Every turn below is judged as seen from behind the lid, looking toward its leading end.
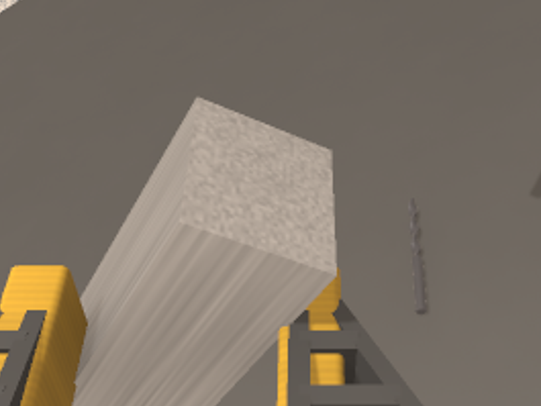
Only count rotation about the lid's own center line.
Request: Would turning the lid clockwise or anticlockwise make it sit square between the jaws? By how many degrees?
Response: anticlockwise, 29°
